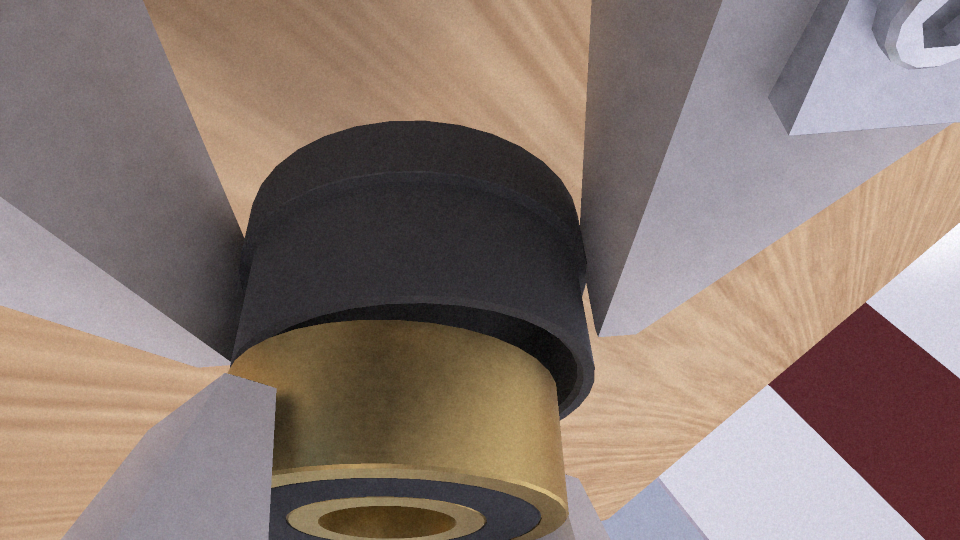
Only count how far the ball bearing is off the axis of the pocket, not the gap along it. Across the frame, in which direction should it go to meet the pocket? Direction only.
right

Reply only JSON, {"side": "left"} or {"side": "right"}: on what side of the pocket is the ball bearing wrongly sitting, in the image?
{"side": "left"}

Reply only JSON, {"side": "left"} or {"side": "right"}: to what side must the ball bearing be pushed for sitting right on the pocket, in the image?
{"side": "right"}

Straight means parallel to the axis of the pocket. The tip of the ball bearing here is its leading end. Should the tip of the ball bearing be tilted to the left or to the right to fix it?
The tip should be tilted to the left.

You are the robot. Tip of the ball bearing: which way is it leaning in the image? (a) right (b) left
a

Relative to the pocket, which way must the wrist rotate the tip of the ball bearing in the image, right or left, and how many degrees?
Left, 2 degrees
